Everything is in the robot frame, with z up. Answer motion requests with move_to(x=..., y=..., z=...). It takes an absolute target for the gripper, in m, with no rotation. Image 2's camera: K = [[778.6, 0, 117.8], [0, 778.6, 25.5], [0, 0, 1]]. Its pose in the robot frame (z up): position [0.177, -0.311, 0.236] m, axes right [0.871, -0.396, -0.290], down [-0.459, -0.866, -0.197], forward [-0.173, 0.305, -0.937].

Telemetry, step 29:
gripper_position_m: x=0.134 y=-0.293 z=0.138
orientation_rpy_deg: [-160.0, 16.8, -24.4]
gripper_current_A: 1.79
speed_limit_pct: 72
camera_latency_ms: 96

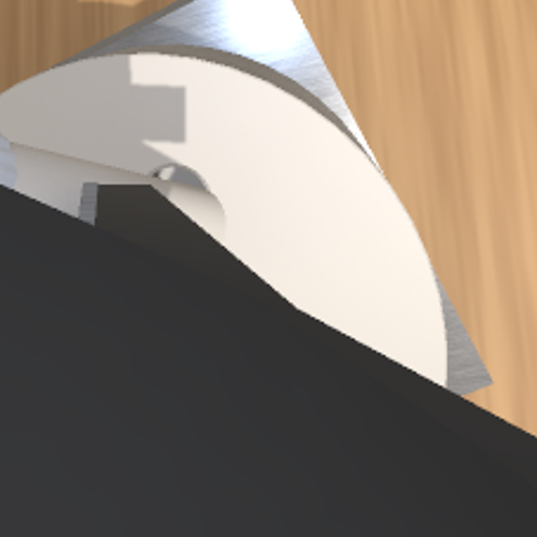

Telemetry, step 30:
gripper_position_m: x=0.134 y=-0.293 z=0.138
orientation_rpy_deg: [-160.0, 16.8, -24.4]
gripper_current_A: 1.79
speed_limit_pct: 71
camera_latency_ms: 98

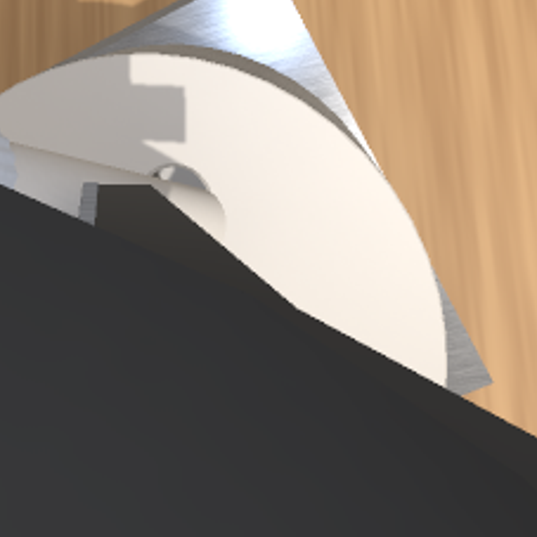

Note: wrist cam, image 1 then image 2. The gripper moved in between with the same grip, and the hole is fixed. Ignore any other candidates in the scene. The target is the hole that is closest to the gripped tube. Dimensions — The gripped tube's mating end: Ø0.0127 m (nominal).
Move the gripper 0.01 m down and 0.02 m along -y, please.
move_to(x=0.134, y=-0.313, z=0.128)
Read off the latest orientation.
[-160.0, 16.8, -24.4]
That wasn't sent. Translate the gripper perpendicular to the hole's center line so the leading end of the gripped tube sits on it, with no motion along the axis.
move_to(x=0.130, y=-0.290, z=0.139)
